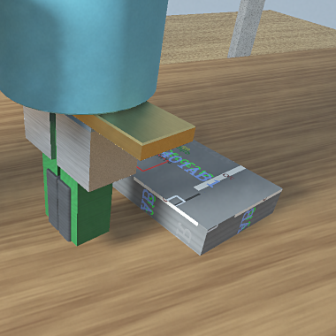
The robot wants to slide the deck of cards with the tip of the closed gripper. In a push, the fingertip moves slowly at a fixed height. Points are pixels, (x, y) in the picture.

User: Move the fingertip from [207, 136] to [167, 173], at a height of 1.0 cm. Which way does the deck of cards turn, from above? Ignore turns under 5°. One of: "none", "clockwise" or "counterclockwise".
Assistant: counterclockwise
